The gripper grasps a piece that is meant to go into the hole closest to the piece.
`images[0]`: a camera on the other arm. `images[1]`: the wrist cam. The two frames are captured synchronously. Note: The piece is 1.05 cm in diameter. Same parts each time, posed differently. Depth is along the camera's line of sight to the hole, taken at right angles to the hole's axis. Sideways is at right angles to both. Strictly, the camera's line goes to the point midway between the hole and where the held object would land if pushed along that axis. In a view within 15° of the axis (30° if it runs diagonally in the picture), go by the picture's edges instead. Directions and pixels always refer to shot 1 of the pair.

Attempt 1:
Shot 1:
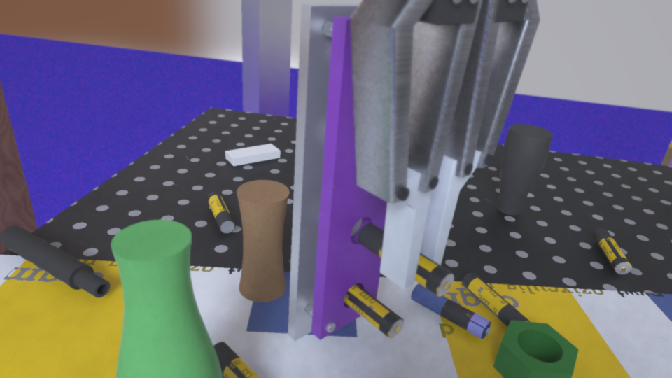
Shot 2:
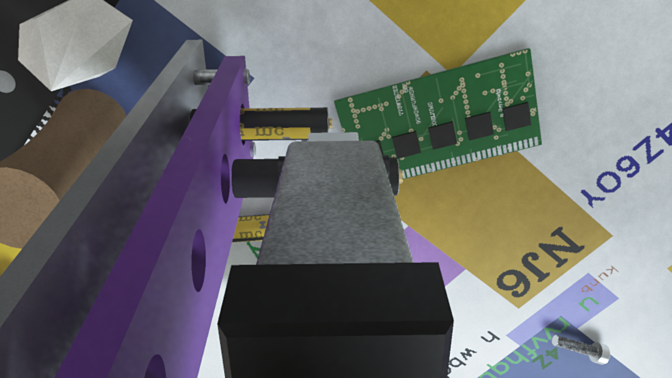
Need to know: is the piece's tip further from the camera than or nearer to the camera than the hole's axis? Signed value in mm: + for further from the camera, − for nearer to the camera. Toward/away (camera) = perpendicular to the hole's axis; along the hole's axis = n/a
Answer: 0.0
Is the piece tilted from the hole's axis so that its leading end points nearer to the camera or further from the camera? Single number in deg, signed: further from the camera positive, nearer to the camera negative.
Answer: 0
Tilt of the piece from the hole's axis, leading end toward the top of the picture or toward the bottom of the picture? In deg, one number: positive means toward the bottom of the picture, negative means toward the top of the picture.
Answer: 0
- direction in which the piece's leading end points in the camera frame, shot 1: [-0.66, -0.39, 0.64]

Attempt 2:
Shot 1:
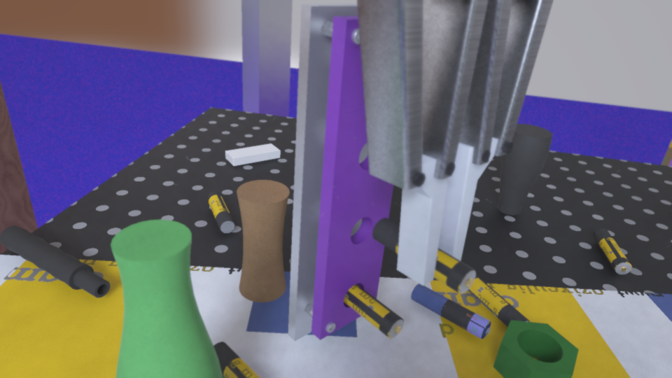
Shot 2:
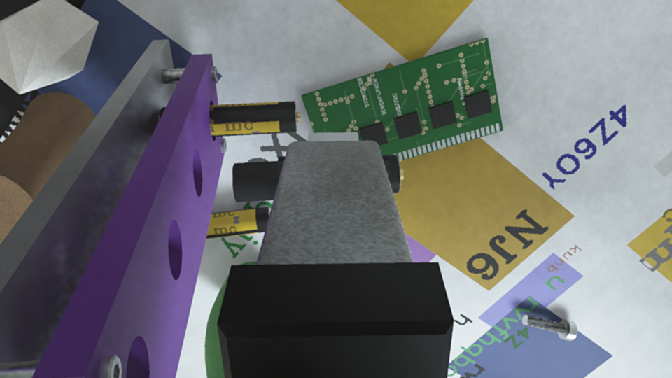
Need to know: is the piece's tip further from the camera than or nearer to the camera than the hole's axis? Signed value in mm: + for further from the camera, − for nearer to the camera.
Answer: -4.4
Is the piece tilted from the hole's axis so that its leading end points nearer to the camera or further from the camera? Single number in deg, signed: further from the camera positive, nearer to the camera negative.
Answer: 0
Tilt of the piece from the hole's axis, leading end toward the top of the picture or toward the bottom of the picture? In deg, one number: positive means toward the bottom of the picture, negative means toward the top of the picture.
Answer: 0
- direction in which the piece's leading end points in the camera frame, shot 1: [-0.66, -0.39, 0.64]

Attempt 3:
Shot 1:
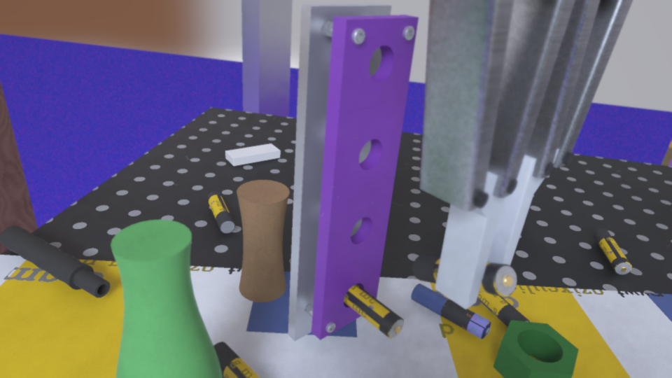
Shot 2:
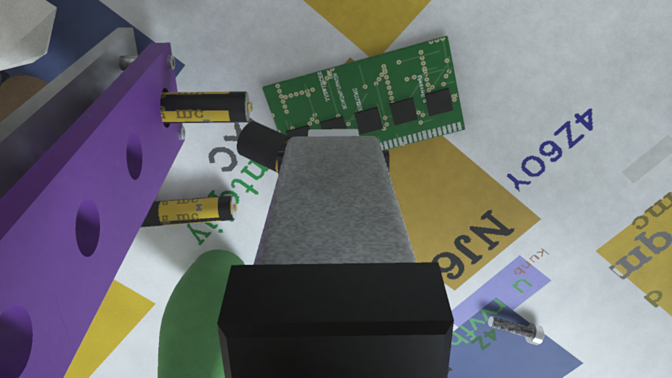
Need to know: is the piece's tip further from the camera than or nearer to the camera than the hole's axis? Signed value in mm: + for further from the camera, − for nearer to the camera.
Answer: 4.8
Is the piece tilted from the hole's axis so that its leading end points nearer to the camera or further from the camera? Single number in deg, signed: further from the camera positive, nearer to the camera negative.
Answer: 29
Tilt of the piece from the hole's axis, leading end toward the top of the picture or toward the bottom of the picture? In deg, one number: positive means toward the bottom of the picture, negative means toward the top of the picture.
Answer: 15
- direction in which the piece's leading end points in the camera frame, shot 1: [-0.45, 0.06, 0.89]

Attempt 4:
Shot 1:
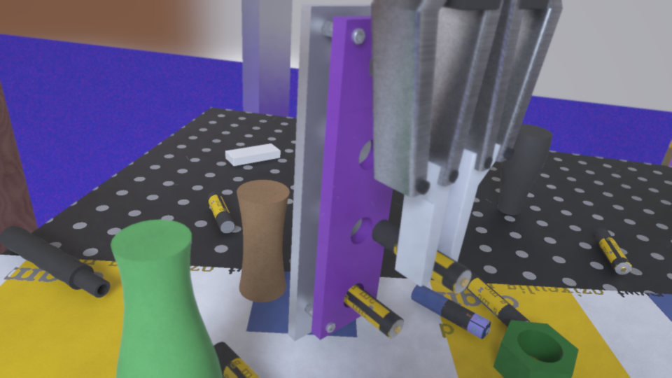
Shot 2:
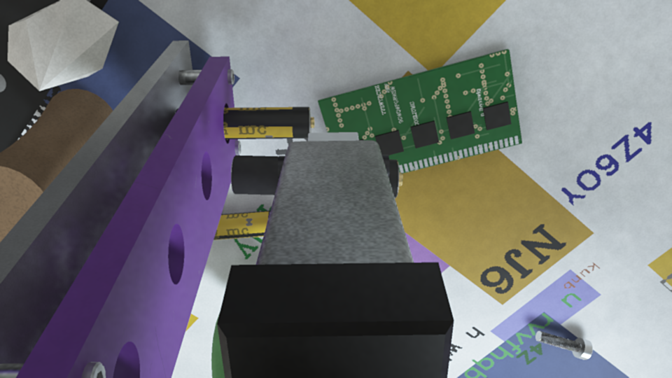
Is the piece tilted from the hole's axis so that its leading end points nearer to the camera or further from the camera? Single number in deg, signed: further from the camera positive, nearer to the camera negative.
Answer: 2
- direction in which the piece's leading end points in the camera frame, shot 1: [-0.63, -0.38, 0.67]
